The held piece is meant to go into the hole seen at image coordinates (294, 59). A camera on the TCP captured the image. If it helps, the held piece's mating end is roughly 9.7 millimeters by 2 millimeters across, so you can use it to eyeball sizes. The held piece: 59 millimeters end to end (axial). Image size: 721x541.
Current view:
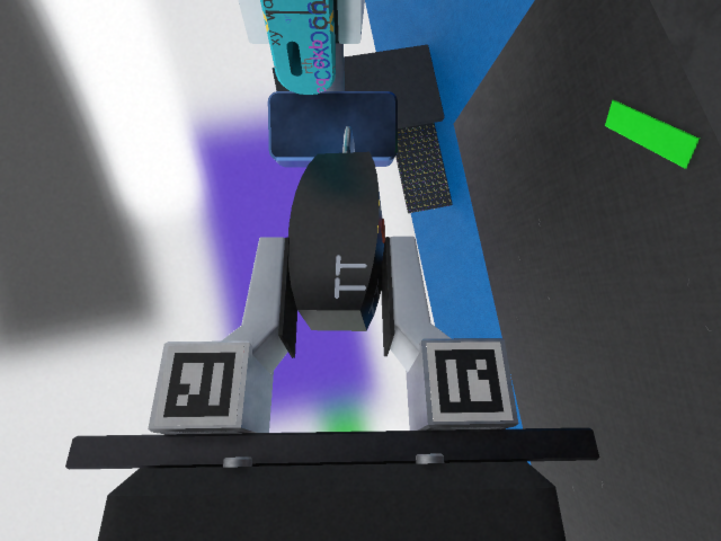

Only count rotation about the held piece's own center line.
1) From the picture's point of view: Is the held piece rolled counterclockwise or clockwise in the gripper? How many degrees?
Counterclockwise, 7°

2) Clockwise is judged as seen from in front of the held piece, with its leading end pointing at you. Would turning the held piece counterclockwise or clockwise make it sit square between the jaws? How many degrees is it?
Counterclockwise, 7°

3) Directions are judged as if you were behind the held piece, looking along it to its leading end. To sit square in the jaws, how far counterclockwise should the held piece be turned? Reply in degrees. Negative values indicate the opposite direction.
-7

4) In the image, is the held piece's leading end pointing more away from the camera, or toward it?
Away

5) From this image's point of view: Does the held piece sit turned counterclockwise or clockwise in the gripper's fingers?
Counterclockwise
